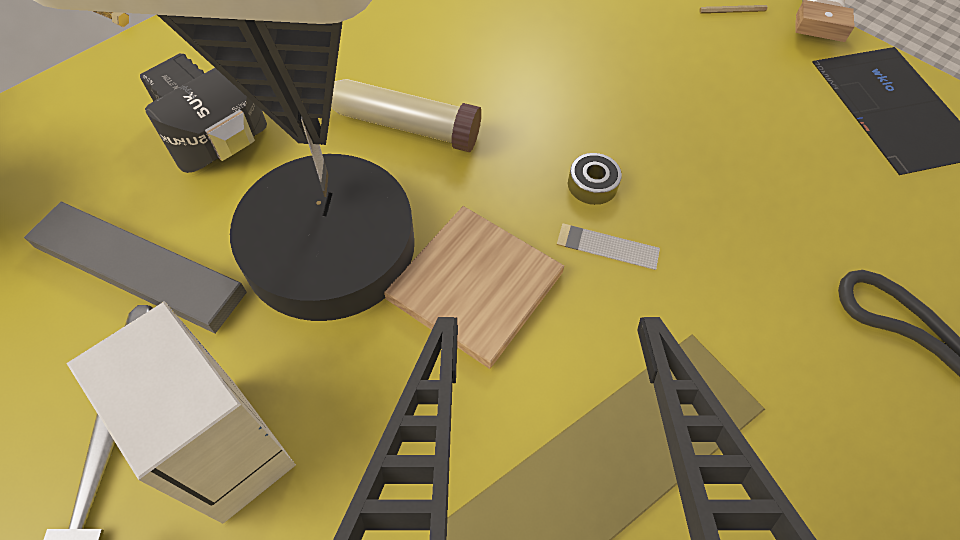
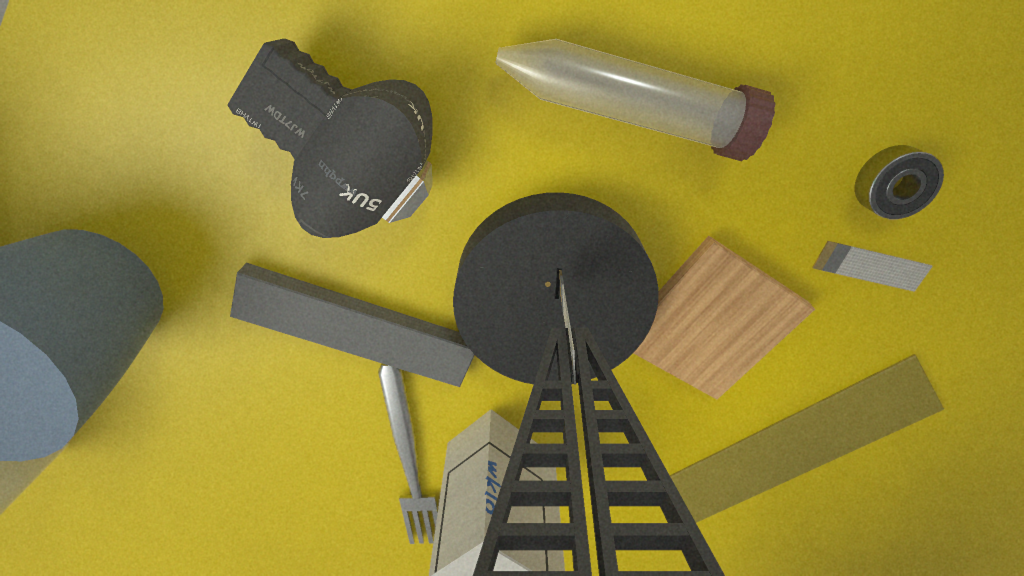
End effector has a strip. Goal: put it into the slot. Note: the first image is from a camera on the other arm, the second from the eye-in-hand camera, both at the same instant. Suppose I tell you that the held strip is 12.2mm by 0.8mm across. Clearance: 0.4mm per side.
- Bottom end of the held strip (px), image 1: (326, 185)
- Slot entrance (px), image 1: (327, 203)
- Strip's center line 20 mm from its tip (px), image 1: (317, 154)
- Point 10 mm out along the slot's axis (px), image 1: (323, 189)
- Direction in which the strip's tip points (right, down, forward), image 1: [-0.02, 0.51, 0.86]
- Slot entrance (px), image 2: (558, 284)
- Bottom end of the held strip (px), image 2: (561, 285)
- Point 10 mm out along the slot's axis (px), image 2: (560, 298)
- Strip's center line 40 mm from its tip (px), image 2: (572, 354)
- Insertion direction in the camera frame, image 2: [0.00, -0.50, 0.87]
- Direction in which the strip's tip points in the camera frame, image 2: [0.00, -0.50, 0.87]
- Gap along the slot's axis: 8 mm
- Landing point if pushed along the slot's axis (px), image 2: (559, 274)
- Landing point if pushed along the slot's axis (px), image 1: (329, 196)

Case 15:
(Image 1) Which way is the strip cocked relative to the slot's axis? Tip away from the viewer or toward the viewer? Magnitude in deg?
0°

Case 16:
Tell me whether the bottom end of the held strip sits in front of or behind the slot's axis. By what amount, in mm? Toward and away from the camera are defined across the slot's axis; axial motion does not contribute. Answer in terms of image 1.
Behind, 4 mm

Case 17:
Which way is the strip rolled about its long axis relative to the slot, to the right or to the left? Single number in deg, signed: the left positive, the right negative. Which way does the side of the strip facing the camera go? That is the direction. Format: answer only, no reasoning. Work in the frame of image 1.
-7

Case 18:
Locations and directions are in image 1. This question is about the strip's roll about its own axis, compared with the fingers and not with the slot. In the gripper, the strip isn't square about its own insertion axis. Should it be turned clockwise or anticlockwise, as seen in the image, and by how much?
clockwise, 6°

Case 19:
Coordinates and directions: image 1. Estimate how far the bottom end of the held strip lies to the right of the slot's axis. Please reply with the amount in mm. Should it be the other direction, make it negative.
2

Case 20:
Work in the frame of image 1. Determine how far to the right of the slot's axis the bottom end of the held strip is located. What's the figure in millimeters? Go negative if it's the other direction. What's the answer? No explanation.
2

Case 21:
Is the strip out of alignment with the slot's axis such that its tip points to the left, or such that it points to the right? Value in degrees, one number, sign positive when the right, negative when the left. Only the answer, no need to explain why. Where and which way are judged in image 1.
0
